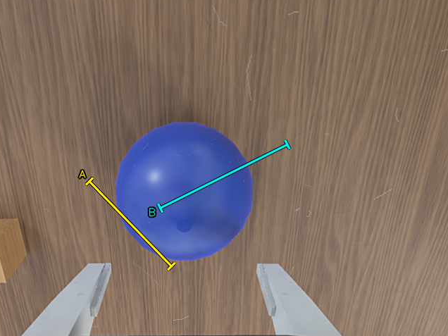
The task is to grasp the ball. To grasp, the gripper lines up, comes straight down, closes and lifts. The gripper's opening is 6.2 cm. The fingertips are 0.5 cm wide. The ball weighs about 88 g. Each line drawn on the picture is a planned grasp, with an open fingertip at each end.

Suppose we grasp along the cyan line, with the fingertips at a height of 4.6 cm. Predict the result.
A finger hits the ball on the way in.
